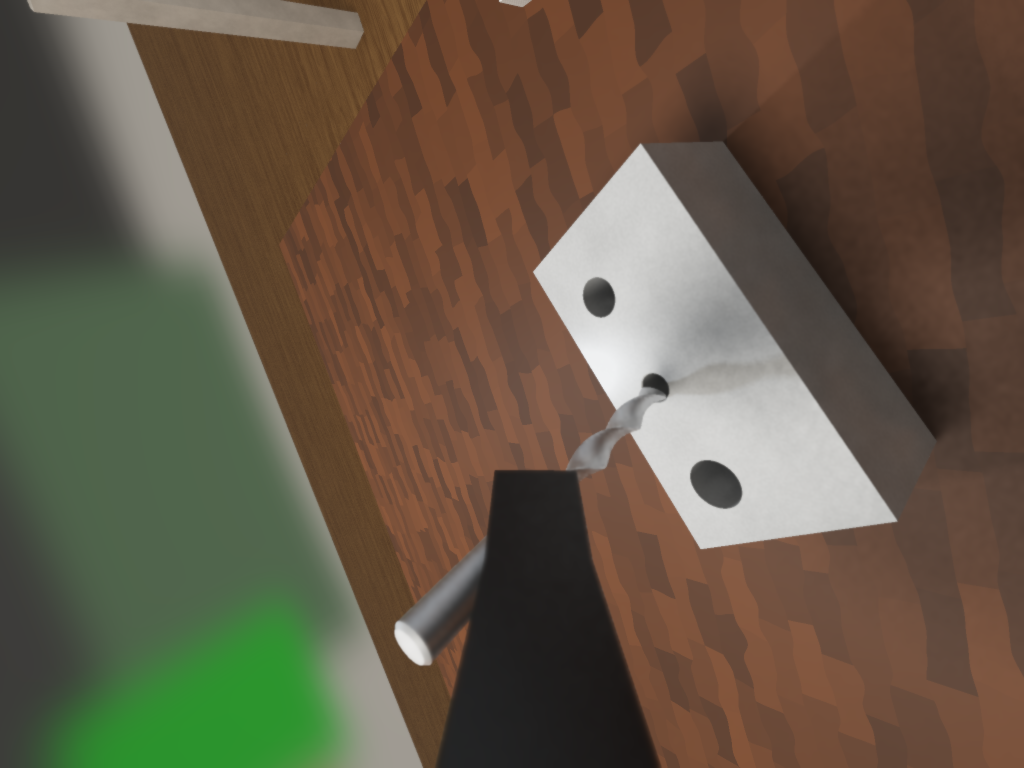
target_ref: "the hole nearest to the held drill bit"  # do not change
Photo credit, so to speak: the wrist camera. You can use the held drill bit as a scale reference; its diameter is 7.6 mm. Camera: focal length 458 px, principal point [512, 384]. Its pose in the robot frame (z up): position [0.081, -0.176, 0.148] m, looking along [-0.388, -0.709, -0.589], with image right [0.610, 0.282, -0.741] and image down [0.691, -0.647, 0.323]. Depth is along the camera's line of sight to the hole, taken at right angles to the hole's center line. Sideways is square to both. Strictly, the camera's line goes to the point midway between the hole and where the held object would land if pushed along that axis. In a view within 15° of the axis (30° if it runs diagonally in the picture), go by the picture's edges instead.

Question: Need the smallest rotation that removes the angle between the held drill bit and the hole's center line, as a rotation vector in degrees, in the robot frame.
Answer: [4, -10, 0]
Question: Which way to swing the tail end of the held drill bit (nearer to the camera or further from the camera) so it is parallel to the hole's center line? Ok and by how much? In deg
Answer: further, 6.6°
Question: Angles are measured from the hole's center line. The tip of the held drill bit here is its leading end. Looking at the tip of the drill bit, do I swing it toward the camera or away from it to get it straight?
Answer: Toward
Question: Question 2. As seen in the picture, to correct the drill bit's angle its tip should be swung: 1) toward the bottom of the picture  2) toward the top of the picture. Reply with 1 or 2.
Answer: 1
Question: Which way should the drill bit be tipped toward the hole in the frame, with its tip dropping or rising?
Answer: dropping
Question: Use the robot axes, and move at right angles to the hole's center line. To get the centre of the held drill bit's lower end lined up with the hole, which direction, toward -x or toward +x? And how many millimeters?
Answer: -x, 1 mm
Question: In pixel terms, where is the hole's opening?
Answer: [654, 387]
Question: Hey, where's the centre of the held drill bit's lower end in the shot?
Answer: [653, 393]
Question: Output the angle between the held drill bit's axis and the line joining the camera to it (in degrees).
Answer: 33.7°
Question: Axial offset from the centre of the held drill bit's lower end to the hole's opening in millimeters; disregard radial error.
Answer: 2 mm
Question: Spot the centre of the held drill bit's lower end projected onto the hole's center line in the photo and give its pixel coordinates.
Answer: [651, 390]
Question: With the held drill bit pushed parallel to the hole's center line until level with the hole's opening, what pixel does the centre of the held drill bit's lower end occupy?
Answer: [656, 391]
